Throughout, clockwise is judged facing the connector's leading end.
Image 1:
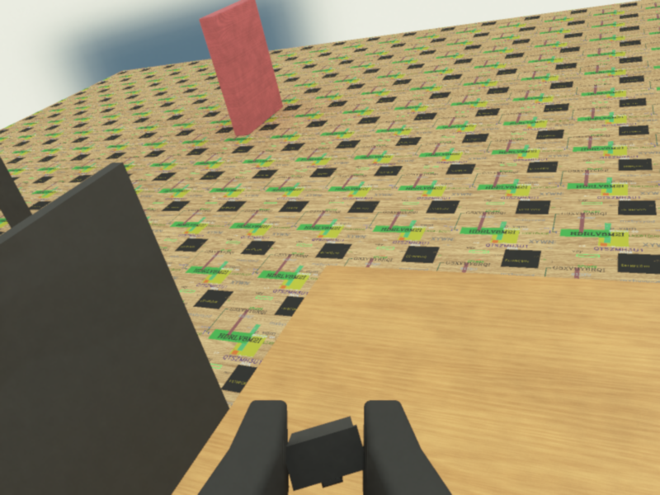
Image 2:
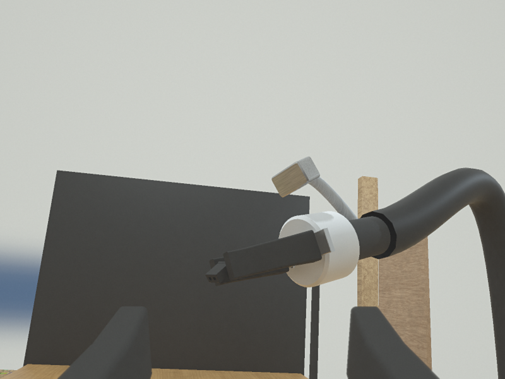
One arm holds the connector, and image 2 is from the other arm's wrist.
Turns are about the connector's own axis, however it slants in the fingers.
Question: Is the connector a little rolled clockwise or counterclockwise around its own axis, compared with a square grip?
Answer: Clockwise
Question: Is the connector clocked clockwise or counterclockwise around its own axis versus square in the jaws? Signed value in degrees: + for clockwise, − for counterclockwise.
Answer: 16
